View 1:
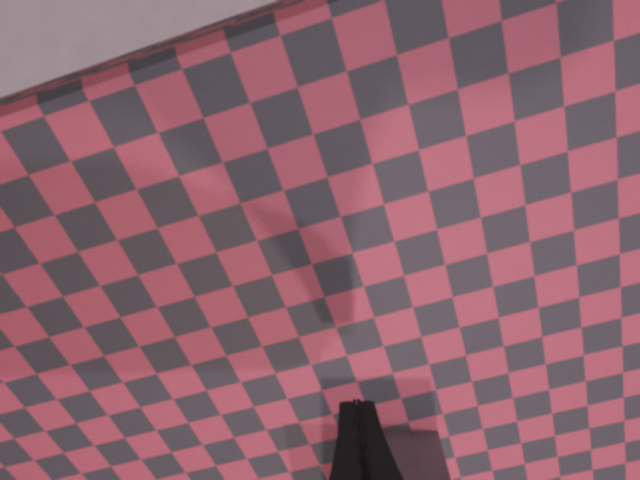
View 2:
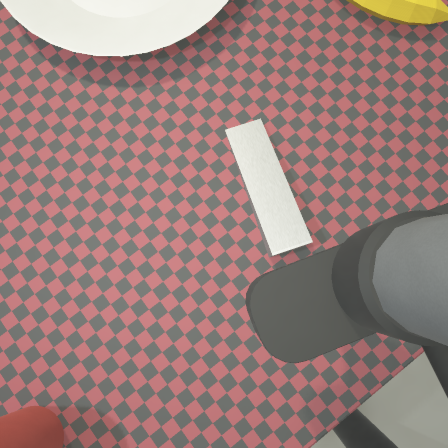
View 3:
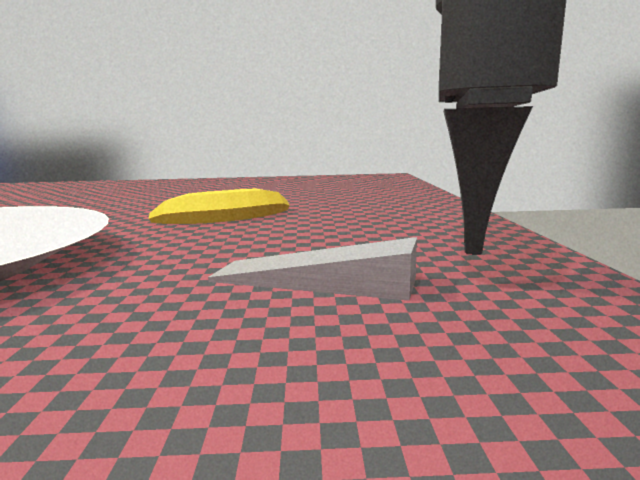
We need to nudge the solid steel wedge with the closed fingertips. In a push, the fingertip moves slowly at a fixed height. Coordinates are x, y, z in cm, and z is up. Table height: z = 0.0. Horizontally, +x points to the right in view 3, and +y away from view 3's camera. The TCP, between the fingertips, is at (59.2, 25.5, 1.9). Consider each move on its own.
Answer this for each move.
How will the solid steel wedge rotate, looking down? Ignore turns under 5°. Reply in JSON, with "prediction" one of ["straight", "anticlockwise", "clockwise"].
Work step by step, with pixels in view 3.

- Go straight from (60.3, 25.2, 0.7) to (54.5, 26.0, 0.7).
Center of mass: (336, 268)
Path: (493, 275) to (386, 272)
The line of the push goes through the center of mass.
That leaves almost no lever to turn it.
Answer: {"prediction": "straight"}

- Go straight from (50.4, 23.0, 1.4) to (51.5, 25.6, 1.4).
Center of mass: (336, 268)
Path: (314, 280) to (333, 264)
Looking along the push, its line passes 0.1 cm right of the center of mass.
That leaves almost no lever to turn it.
Answer: {"prediction": "straight"}

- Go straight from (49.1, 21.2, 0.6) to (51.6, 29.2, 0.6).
Center of mass: (336, 268)
Path: (286, 310) to (333, 259)
Looking along the push, its line passes 0.9 cm left of the center of mass.
Pushing on the left turns it clockwise.
Answer: {"prediction": "clockwise"}
